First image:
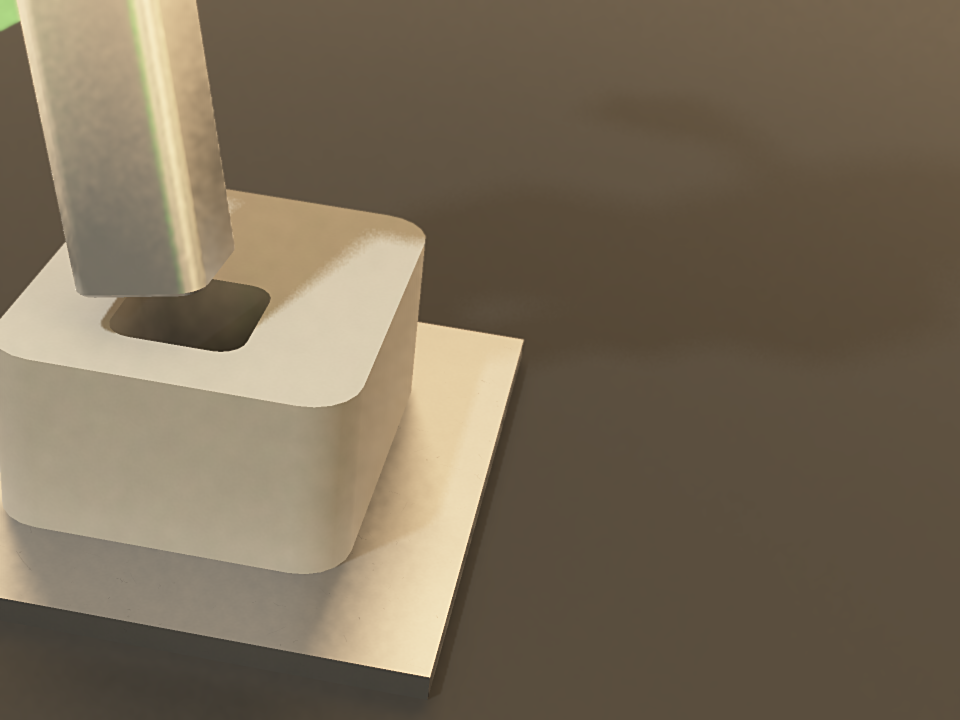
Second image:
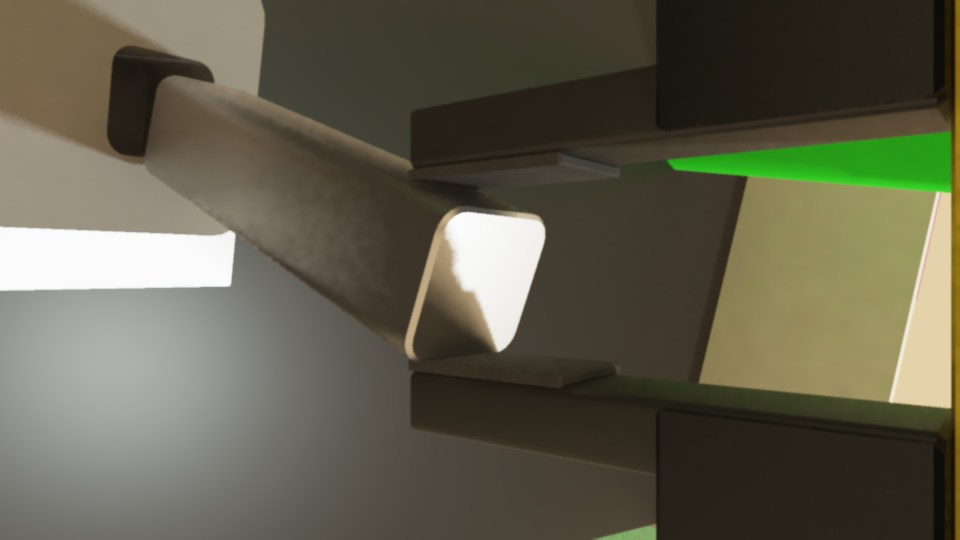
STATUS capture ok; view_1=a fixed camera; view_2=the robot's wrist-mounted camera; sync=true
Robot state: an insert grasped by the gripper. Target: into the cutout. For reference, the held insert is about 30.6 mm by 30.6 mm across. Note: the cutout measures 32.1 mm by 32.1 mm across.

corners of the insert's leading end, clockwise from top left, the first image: [119, 249], [236, 246], [198, 295], [74, 298]
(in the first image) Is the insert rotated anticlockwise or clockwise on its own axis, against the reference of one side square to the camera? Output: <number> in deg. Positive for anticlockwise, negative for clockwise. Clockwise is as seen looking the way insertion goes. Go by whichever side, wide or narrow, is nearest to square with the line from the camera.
-22.7
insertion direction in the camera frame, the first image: [-0.10, 0.85, 0.51]
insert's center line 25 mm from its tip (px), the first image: [138, 166]
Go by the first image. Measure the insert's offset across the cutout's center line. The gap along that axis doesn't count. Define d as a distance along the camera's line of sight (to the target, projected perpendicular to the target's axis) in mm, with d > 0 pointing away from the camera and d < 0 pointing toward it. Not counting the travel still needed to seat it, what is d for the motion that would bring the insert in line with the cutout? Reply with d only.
3.7
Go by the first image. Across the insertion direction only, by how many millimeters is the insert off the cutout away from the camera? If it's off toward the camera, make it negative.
-3.7 mm
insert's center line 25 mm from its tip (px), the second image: [239, 154]
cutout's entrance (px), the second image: [163, 107]
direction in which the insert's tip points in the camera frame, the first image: [0.09, 0.90, 0.42]
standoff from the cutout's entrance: 12.1 mm
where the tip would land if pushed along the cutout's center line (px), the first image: [157, 317]
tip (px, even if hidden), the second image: [200, 132]
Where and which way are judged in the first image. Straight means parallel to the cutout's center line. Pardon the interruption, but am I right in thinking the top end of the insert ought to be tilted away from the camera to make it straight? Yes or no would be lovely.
No
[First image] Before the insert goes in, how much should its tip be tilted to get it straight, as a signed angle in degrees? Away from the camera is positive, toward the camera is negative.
+7.6°
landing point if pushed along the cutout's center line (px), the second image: [180, 130]
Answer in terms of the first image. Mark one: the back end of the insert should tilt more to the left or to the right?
right
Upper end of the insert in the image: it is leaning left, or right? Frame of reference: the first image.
left
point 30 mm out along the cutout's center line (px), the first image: [193, 193]
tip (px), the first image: [157, 271]
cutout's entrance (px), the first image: [191, 310]
